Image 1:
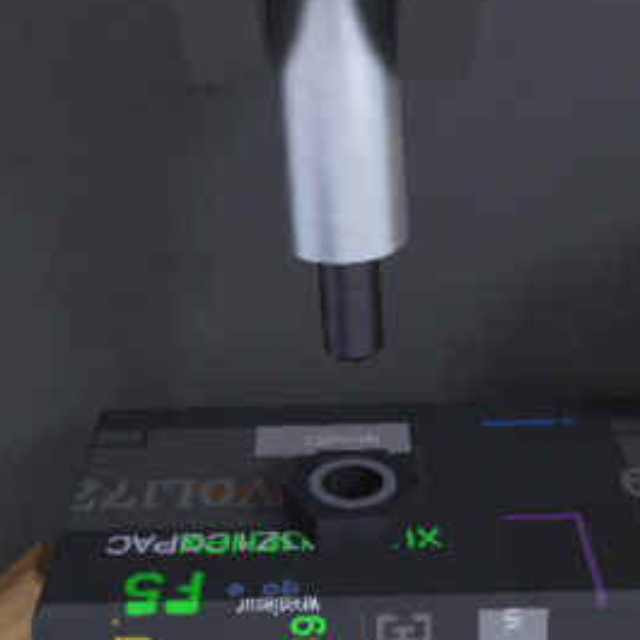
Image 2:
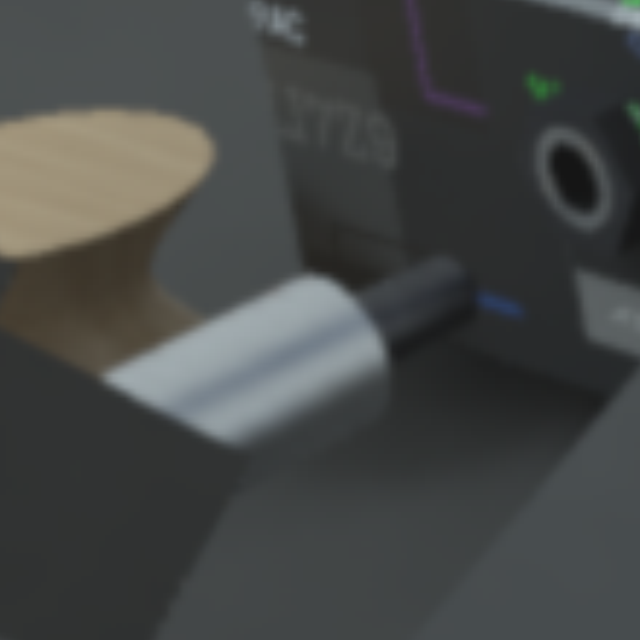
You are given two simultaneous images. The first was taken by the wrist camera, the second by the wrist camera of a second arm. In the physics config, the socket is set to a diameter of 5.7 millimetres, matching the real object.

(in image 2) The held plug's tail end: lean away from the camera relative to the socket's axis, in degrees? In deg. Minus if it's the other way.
-2.3
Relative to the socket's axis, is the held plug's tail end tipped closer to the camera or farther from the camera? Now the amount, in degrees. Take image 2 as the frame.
2.3° closer
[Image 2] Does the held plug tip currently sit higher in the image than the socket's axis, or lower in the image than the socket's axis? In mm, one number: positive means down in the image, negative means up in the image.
3.4
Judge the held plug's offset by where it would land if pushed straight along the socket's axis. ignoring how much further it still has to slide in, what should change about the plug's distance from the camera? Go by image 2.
make it closer
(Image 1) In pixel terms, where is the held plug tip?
(354, 352)
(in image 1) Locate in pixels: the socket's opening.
(352, 482)
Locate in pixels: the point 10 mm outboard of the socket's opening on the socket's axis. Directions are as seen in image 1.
(350, 379)
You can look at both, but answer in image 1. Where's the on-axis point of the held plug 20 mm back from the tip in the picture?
(339, 142)
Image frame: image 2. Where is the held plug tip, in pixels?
(459, 286)
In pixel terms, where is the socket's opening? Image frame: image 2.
(574, 178)
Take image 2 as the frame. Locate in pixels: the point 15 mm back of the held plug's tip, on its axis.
(285, 376)
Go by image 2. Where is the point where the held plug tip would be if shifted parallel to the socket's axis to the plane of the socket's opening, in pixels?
(578, 228)
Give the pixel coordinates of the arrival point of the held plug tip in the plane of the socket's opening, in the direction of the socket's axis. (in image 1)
(357, 457)
